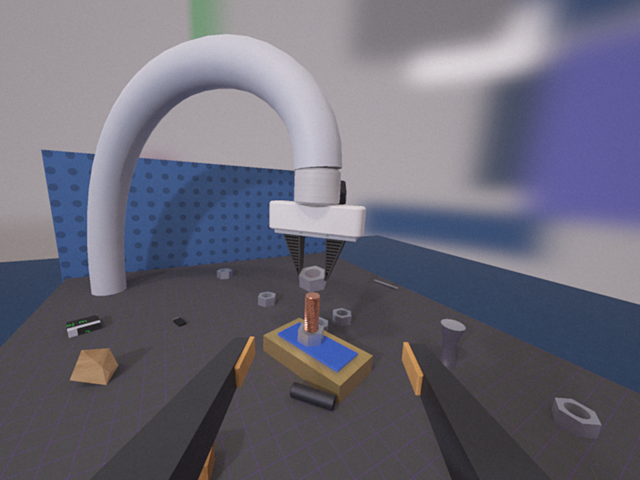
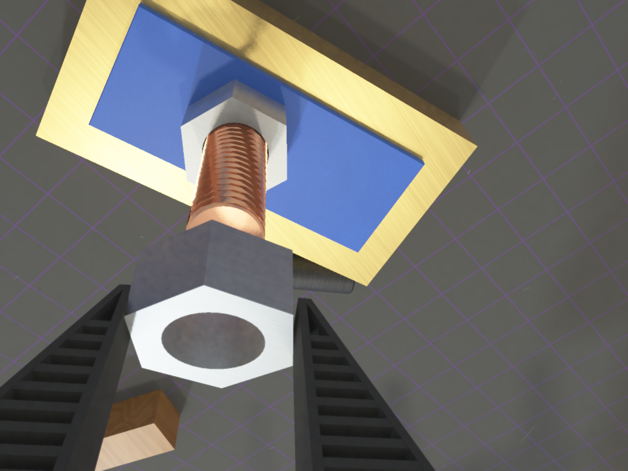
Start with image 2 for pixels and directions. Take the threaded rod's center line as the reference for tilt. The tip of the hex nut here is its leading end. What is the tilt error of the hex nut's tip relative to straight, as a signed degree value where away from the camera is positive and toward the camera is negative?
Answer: -14°

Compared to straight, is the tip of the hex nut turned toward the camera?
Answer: Yes
